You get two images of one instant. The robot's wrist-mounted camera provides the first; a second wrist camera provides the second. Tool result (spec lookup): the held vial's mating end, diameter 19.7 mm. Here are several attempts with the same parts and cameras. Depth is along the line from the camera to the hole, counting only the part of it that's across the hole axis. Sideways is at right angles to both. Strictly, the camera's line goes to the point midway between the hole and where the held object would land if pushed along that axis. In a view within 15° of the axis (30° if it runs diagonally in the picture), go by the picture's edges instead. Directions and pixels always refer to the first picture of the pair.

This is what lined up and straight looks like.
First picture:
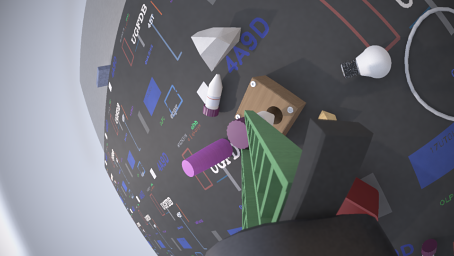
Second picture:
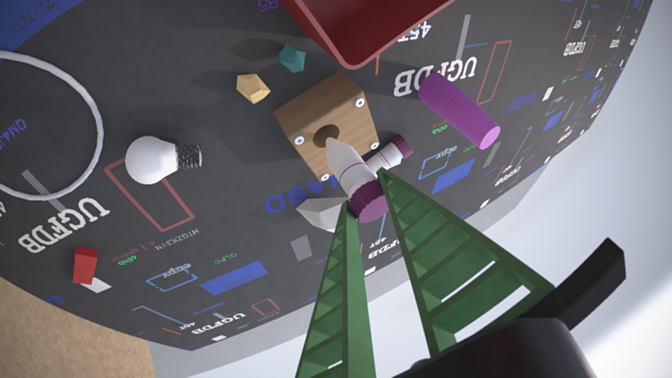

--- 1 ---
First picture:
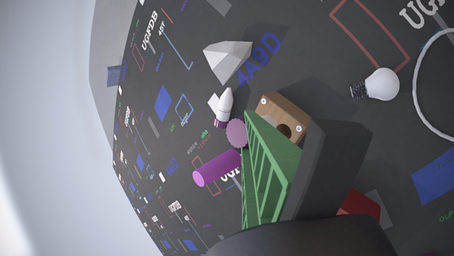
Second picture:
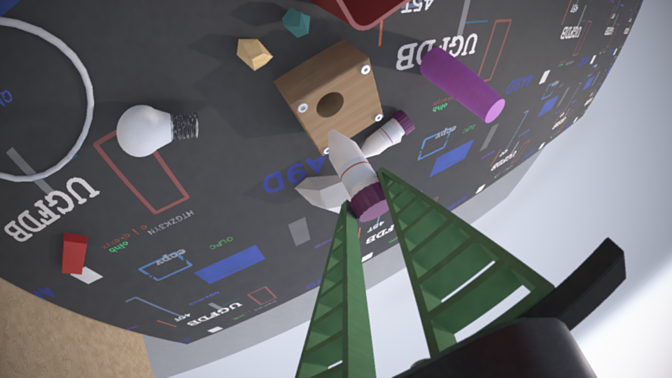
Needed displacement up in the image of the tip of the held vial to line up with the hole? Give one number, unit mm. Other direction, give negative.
-13.7

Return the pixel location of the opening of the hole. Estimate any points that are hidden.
(283, 132)

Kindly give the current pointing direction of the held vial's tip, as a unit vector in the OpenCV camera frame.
[0.69, -0.15, 0.70]

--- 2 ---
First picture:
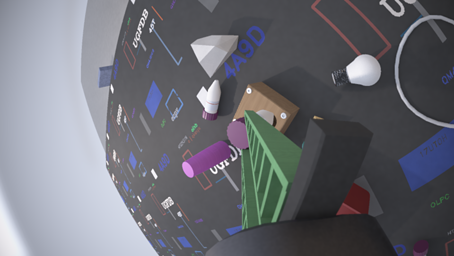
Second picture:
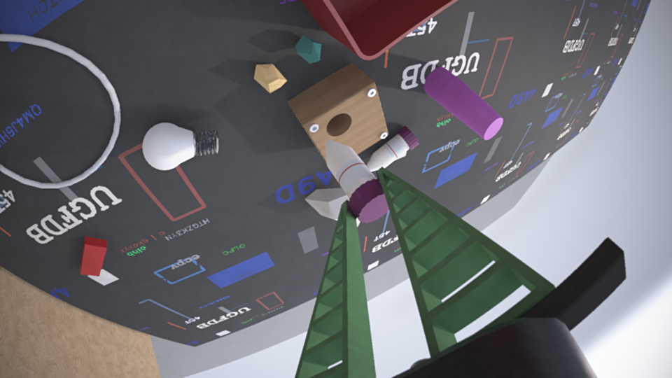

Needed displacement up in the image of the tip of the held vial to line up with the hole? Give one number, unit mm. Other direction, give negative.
-4.1

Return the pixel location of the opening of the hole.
(268, 120)

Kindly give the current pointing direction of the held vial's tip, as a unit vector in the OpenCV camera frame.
[0.61, -0.32, 0.73]
